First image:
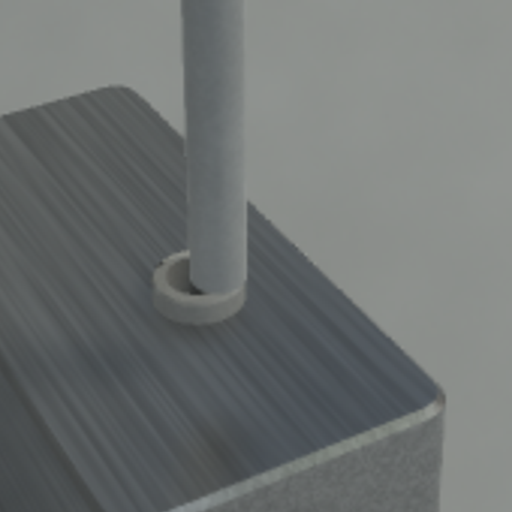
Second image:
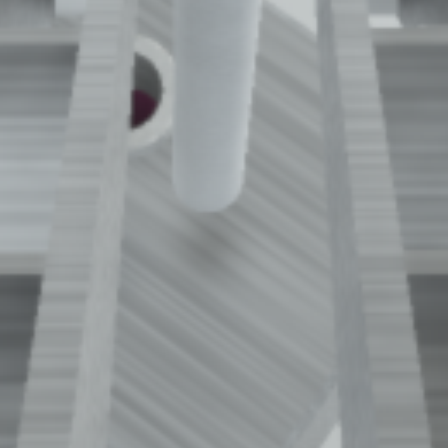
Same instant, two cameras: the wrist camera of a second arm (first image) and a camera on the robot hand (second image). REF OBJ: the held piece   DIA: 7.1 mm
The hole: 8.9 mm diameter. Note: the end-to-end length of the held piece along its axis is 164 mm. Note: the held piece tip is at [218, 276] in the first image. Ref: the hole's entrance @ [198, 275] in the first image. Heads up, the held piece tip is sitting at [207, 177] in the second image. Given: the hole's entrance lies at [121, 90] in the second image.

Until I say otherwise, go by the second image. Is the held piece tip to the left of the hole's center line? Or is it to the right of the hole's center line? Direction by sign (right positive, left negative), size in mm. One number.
8.2
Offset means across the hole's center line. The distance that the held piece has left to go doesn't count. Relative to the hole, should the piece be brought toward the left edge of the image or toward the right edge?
It should be brought toward the left edge.
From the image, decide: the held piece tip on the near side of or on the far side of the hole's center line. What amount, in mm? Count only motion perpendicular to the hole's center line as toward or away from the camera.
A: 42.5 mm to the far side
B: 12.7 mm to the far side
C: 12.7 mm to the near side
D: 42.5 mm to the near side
C
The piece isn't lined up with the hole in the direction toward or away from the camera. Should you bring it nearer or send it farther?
Farther
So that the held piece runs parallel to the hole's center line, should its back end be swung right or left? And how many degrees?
1 degree left
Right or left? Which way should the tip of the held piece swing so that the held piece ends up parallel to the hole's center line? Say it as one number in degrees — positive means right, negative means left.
1
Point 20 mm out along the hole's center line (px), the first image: [192, 149]
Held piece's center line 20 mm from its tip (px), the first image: [215, 139]
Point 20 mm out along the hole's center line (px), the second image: [114, 31]
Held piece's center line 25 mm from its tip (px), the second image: [211, 108]
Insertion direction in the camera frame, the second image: [-0.03, 0.48, 0.88]
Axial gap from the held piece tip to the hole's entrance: 10.6 mm
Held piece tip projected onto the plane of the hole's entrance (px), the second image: [208, 204]
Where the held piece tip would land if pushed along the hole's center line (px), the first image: [220, 343]
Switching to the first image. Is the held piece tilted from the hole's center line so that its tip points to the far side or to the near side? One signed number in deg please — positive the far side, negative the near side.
1
